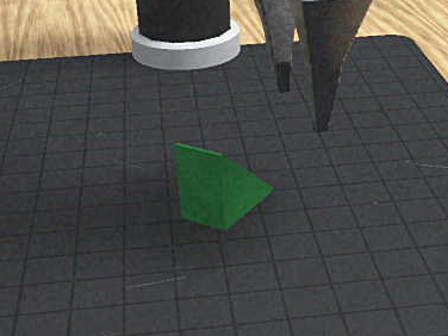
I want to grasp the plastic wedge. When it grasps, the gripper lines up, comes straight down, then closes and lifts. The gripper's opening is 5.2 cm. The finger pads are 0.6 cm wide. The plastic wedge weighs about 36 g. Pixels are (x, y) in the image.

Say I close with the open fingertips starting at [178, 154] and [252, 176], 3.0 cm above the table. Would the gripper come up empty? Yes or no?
No
